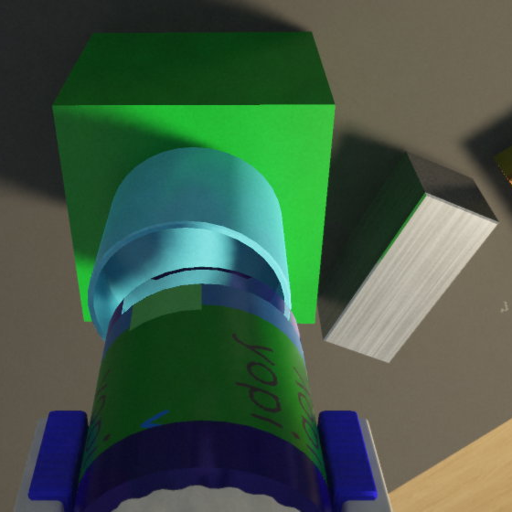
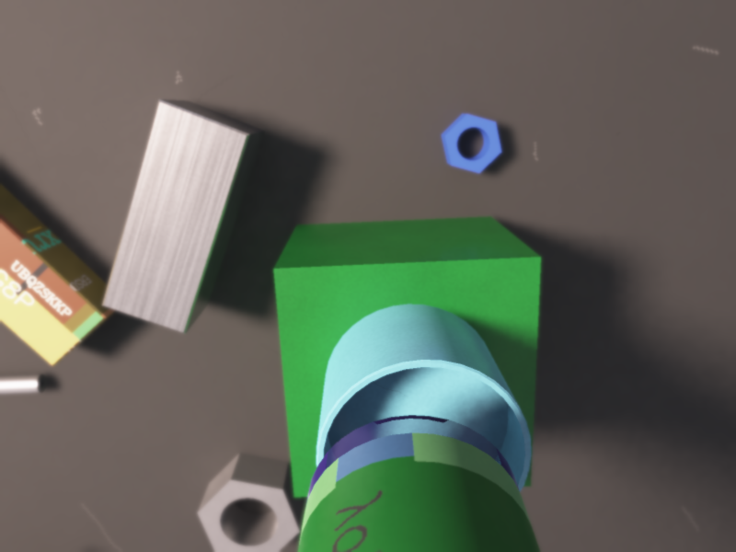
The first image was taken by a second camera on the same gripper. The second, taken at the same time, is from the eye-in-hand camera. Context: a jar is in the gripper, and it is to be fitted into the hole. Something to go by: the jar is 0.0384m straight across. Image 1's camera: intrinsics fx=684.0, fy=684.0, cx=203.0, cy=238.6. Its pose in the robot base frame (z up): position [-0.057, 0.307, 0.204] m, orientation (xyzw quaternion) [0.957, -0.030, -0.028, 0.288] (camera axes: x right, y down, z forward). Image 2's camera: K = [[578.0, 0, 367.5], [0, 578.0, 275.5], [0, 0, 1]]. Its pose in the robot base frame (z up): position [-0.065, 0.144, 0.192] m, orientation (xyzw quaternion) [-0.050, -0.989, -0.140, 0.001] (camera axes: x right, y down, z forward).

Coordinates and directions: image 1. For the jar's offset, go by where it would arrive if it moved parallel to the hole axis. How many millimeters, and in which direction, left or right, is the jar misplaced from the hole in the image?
3.4 mm, right
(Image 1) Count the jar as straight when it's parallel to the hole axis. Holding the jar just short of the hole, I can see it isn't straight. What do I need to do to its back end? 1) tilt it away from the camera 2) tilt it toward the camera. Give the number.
1
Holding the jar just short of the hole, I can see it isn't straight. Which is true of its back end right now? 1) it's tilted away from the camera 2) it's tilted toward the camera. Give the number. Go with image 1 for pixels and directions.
2
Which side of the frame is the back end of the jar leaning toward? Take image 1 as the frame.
Right
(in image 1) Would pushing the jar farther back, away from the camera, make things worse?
No
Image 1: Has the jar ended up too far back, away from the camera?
No
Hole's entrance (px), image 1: [188, 308]
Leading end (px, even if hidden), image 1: [202, 340]
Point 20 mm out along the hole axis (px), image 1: [183, 374]
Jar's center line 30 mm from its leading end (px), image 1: [202, 458]
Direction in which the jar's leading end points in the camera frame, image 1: [0.00, -0.52, 0.85]
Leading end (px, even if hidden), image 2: [412, 499]
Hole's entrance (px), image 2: [424, 459]
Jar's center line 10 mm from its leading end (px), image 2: [415, 539]
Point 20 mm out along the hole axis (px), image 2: [437, 528]
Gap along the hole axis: 11.1 mm
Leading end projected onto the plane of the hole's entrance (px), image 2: [407, 464]
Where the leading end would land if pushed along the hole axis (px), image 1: [204, 305]
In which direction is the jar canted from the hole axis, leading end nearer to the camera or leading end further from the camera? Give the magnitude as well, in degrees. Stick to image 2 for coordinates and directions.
Nearer, 2 deg
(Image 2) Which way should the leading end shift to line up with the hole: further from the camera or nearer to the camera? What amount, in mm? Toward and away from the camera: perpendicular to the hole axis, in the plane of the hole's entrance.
Nearer, 0.4 mm
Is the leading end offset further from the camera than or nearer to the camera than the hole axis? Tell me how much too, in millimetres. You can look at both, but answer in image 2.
Further, 0.4 mm
